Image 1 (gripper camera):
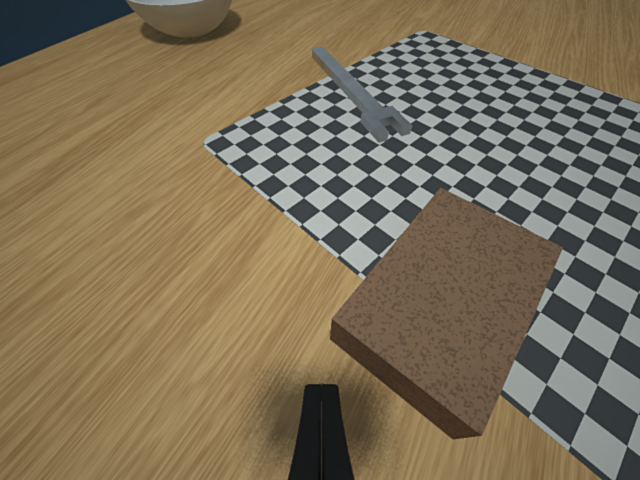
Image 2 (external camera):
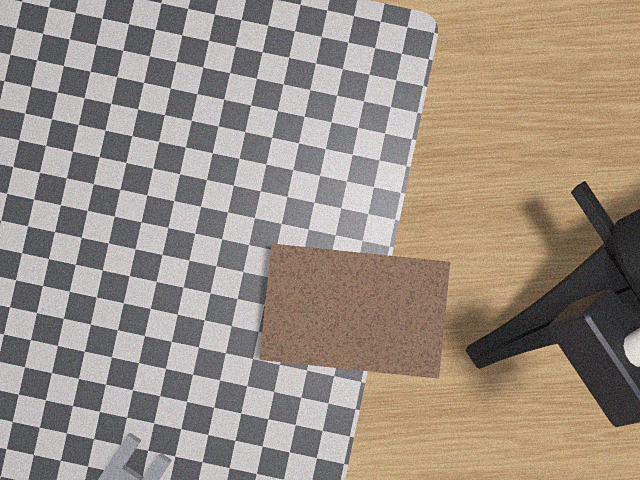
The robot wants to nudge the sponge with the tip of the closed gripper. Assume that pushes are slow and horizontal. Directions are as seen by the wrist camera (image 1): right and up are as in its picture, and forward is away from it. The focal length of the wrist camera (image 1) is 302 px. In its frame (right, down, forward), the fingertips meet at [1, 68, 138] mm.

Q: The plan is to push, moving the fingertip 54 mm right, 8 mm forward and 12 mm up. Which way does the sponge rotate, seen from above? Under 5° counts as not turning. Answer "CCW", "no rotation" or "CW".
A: CCW
